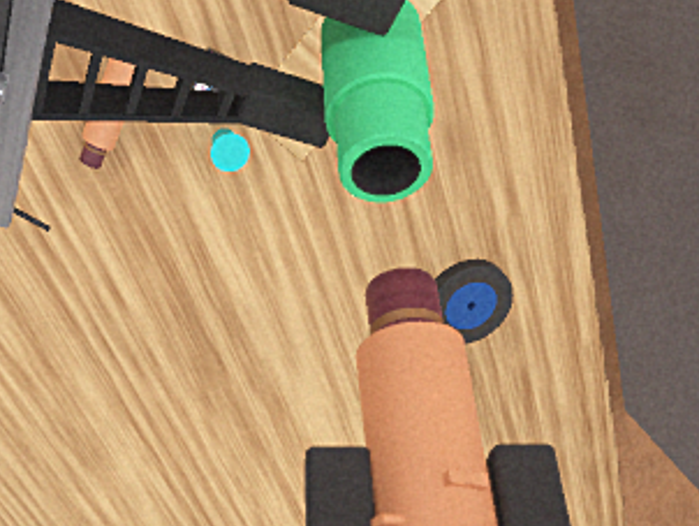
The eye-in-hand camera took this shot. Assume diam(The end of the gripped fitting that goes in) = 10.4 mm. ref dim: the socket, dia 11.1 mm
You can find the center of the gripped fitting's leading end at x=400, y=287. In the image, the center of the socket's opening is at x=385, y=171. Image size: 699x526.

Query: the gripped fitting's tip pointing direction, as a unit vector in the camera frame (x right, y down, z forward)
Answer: [-0.06, -0.88, 0.48]
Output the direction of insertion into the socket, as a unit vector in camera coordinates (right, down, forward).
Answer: [-0.02, -0.85, 0.52]
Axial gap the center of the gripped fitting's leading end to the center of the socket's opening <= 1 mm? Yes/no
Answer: no
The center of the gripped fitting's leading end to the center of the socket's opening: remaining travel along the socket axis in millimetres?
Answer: 23.4 mm
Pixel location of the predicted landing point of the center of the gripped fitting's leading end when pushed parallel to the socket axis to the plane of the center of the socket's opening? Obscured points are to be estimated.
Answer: x=387, y=170
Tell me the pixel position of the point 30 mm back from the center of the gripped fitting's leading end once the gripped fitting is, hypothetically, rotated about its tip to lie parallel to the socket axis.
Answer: x=421, y=474
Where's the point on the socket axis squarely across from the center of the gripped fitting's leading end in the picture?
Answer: x=398, y=288
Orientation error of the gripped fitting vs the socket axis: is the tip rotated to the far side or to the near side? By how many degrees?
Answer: near side, 3°
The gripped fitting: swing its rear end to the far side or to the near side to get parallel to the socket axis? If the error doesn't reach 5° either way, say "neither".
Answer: neither
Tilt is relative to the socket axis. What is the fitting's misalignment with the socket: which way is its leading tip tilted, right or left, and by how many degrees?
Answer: Left, 2 degrees
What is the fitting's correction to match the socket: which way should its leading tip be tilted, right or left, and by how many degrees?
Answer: Right, 2 degrees
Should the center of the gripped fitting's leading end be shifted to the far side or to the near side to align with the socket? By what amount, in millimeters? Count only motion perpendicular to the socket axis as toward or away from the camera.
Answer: 0.0 mm
